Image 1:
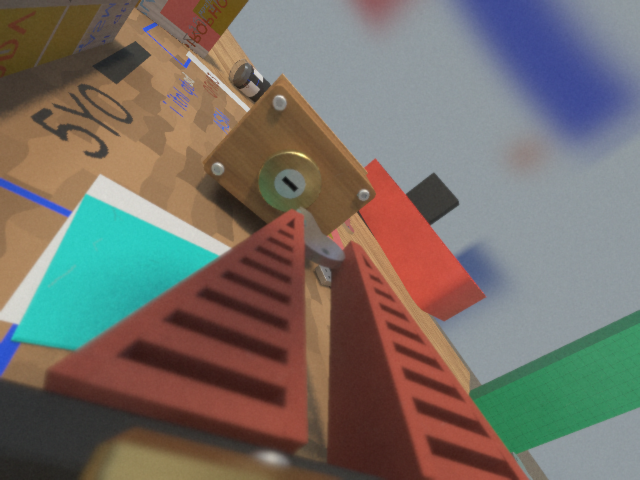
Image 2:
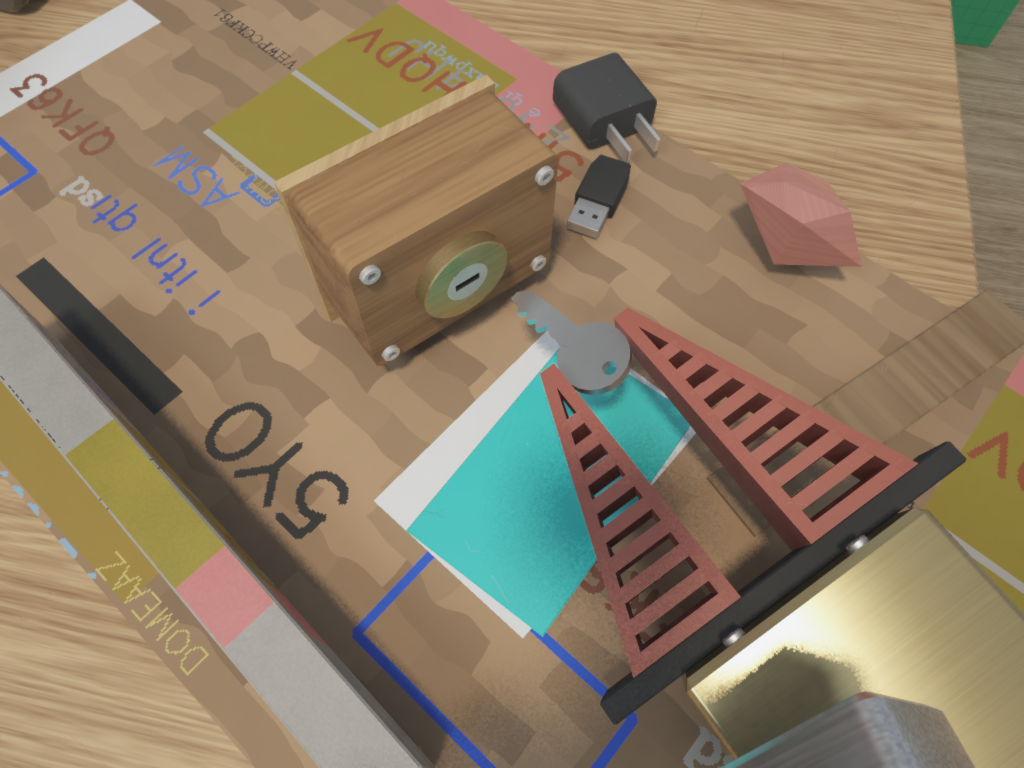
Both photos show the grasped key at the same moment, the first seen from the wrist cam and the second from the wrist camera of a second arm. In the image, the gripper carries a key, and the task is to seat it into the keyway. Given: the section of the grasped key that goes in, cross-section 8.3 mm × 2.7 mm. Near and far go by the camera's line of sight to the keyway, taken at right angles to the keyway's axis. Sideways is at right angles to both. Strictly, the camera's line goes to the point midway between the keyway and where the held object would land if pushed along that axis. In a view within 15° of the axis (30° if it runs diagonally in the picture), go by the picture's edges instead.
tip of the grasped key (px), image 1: (300, 210)
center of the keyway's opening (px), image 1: (289, 184)
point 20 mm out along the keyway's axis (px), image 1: (289, 202)
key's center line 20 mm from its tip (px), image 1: (310, 230)
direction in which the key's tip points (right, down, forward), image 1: [-0.25, -0.49, 0.83]
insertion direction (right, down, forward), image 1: [-0.06, -0.53, 0.84]
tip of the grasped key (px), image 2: (515, 297)
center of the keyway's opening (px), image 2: (467, 282)
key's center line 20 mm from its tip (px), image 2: (563, 334)
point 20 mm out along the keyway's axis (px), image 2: (508, 328)
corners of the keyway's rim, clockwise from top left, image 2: (455, 286), (479, 272), (479, 277), (455, 292)
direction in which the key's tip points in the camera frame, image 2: [-0.67, -0.58, 0.47]
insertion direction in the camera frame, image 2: [-0.60, -0.71, 0.36]
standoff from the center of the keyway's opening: 11.6 mm
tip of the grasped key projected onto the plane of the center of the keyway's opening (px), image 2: (492, 271)
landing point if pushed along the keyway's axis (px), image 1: (300, 199)

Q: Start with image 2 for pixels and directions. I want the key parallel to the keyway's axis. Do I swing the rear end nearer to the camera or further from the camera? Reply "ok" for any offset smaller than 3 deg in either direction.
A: further

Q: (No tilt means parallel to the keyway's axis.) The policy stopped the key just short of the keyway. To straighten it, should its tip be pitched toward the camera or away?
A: Its tip should be pitched toward the camera.

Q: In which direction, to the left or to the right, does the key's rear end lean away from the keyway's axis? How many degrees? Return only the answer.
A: right, 9 deg

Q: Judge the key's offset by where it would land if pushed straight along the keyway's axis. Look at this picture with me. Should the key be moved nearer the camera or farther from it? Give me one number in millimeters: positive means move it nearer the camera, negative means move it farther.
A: +5.0 mm

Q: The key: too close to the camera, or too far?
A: Too far

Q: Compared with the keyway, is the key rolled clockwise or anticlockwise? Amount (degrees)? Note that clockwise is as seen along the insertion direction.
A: anticlockwise, 16 deg

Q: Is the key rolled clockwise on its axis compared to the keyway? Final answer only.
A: no

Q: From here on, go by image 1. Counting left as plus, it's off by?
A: -4.9 mm

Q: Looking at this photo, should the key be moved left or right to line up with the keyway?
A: It should be moved left.
